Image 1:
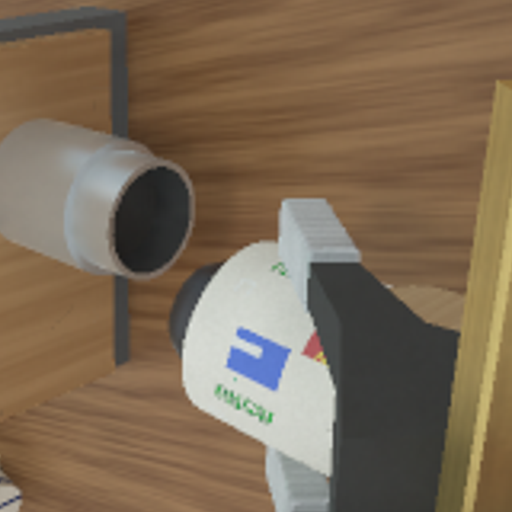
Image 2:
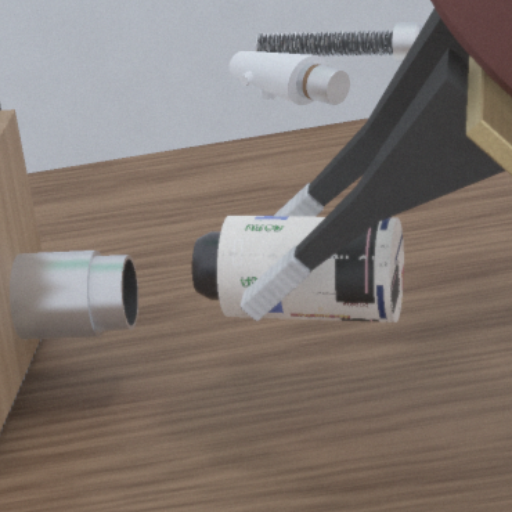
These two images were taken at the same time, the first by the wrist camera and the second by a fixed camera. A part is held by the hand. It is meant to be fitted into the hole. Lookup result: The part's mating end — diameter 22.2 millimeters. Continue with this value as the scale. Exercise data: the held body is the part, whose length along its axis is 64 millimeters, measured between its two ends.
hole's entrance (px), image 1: (153, 221)
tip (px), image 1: (201, 308)
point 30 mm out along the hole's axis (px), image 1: (266, 258)
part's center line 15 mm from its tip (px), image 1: (265, 338)
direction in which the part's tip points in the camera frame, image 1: [-0.69, -0.37, 0.62]
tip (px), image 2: (198, 265)
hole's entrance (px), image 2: (130, 292)
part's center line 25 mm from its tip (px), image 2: (274, 267)
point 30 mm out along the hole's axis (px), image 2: (218, 289)
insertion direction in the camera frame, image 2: [-0.96, 0.05, 0.27]
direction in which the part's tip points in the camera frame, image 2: [-0.95, -0.02, 0.32]
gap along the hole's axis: 26.1 mm
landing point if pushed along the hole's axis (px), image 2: (120, 268)
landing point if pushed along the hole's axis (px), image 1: (106, 271)
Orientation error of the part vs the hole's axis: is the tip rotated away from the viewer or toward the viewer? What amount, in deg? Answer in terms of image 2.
away, 3°
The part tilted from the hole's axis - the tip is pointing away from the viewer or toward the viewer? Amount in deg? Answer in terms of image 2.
away, 3°
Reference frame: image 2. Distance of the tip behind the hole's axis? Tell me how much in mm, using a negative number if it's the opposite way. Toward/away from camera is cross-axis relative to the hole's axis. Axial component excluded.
-12.9
